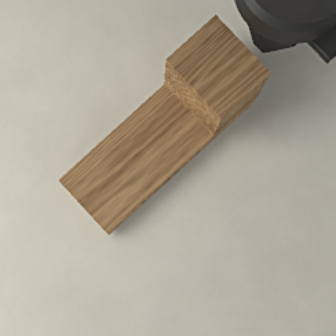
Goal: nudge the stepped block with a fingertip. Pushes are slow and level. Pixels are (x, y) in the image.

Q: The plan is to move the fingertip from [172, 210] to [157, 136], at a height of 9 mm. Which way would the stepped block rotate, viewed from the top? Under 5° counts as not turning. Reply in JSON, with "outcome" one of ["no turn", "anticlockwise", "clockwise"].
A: {"outcome": "clockwise"}

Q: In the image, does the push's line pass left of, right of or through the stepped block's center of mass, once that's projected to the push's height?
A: Left of it

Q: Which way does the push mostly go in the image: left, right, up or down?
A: up
